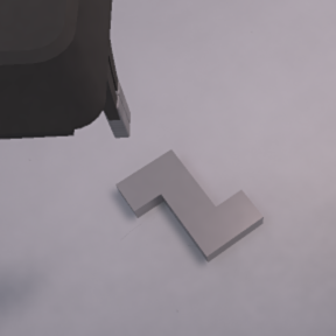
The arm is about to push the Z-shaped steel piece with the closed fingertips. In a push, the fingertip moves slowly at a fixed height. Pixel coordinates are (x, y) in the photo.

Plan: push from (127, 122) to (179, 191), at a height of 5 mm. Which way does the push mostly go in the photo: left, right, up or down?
down

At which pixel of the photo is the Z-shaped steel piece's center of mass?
(189, 204)

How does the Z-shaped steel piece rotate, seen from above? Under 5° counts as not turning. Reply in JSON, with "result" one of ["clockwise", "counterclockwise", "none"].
{"result": "none"}
